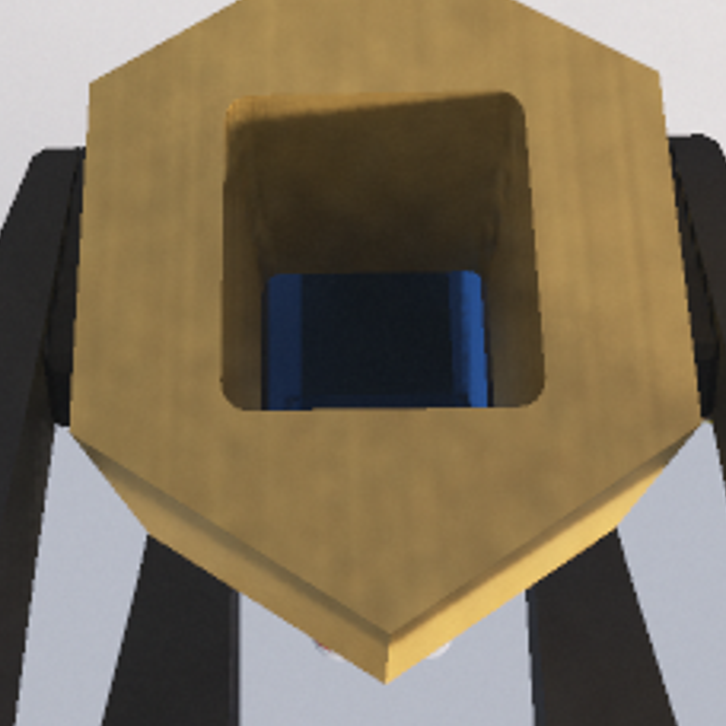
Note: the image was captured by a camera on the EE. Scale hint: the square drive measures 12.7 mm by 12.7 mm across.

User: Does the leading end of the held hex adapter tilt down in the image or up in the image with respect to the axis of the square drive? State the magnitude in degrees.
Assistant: 0°
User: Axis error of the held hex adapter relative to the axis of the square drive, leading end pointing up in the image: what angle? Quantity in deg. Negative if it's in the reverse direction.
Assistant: 0
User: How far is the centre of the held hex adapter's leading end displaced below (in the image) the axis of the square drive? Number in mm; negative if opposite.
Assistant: +4
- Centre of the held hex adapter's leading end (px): [376, 390]
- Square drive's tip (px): [375, 315]
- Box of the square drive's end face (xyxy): [285, 223, 470, 412]
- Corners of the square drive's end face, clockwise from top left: [285, 227], [460, 223], [470, 409], [285, 412]
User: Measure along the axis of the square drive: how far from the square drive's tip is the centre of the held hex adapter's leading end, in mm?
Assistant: Can't tell exactly from nearly end-on: about 0 to 7 mm. A look from the side would help.
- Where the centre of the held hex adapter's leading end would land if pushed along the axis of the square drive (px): [377, 395]
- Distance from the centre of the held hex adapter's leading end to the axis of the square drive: 4 mm
